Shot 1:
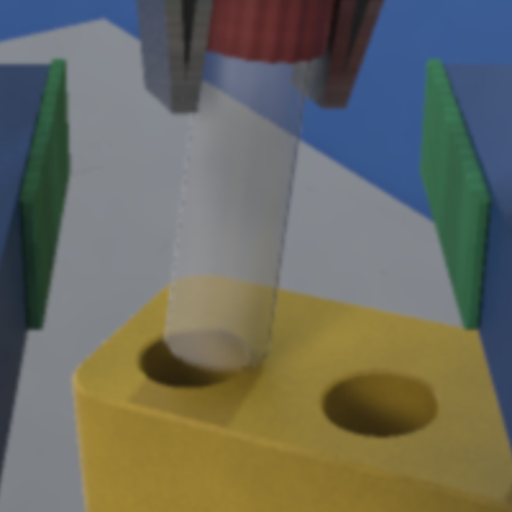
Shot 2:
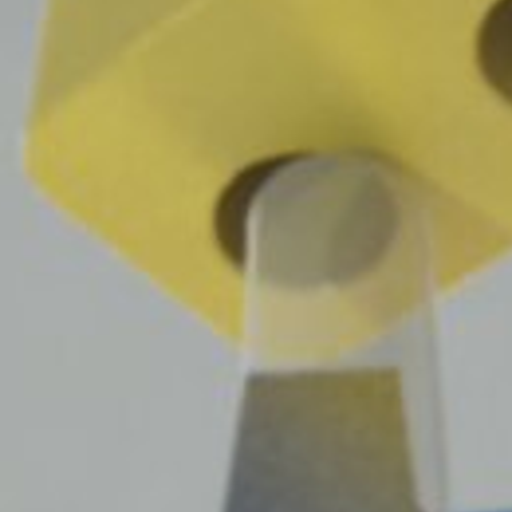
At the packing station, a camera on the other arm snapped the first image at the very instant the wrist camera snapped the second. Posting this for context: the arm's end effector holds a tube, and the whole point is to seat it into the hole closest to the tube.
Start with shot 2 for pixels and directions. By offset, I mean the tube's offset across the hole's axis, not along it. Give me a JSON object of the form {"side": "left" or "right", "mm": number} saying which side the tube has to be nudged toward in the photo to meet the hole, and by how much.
{"side": "left", "mm": 2.7}
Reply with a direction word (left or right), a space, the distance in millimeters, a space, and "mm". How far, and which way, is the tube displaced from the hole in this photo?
right 2.7 mm
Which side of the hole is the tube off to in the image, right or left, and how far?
Right, 2.7 mm
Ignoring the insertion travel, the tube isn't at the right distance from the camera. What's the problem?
It's too close to the camera.
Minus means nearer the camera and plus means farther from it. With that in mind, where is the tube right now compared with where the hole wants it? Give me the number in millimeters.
-2.5 mm
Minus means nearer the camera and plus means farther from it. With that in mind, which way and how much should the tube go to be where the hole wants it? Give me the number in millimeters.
+2.5 mm
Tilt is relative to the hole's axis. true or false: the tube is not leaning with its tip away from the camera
false
